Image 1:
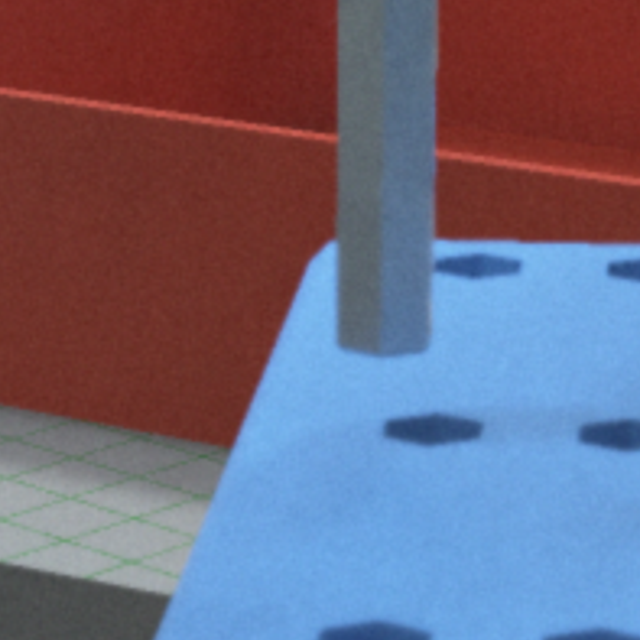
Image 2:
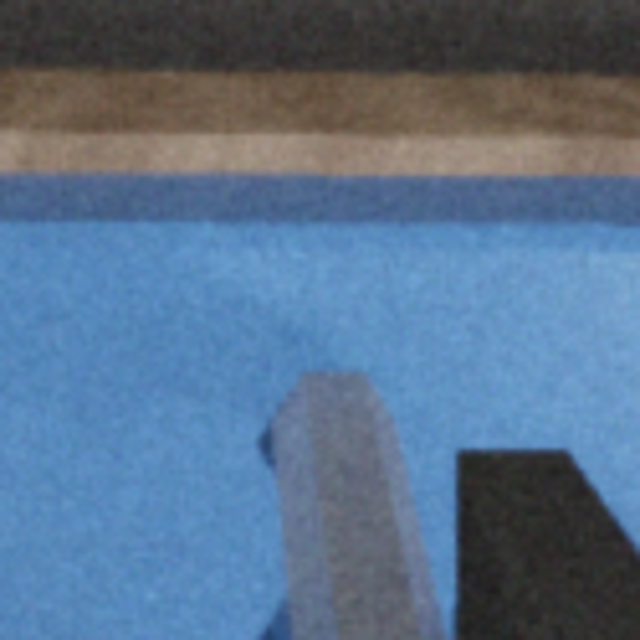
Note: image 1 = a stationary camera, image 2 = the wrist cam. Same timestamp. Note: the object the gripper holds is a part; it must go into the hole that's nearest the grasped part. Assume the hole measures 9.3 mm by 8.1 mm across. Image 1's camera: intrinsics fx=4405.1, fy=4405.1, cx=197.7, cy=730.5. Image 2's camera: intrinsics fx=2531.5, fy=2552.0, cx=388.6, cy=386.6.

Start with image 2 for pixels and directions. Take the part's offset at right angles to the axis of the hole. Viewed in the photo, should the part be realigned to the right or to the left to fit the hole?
Left

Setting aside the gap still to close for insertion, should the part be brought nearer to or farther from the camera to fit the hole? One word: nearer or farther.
farther

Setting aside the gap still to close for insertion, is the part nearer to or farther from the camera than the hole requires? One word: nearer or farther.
nearer
